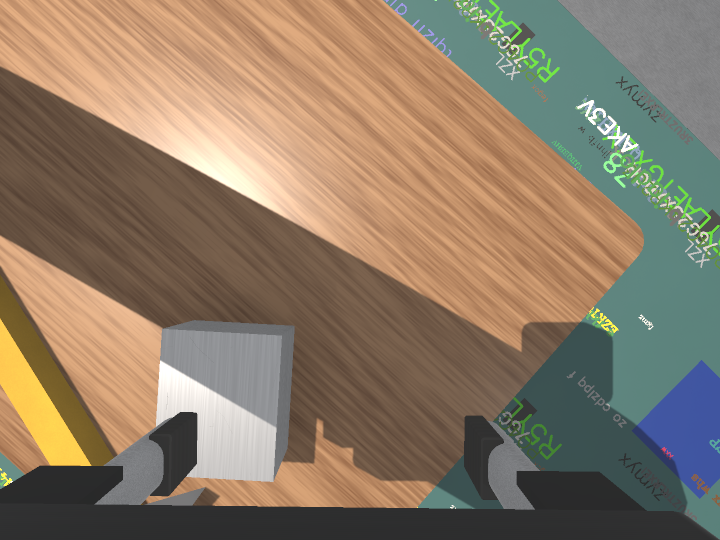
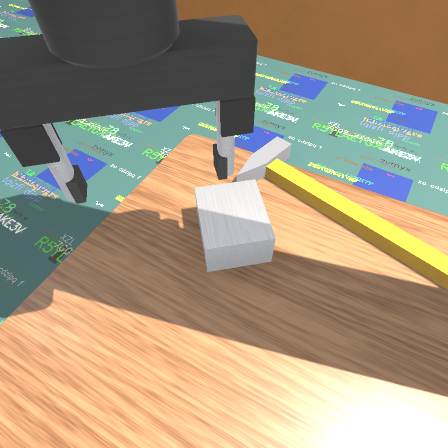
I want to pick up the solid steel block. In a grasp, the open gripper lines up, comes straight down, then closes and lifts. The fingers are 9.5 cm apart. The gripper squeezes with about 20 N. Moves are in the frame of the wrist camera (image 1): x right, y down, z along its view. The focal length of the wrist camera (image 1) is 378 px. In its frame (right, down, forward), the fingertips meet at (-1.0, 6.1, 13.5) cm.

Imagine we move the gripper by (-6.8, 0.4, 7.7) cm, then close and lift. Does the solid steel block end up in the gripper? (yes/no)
yes

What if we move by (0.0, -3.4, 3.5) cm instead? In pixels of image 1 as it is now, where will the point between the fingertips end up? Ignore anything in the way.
(336, 330)

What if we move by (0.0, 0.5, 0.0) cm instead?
(330, 452)

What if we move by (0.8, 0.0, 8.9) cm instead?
(355, 372)

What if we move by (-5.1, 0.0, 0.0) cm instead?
(186, 440)
